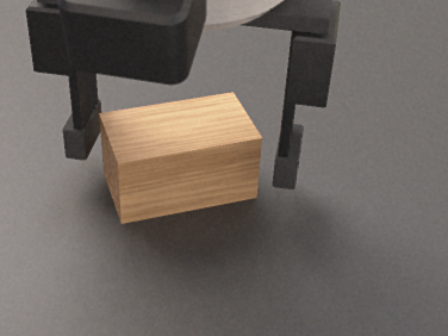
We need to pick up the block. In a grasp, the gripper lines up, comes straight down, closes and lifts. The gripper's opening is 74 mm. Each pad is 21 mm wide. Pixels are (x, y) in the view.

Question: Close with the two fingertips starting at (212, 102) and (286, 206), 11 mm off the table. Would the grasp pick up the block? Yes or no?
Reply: Yes
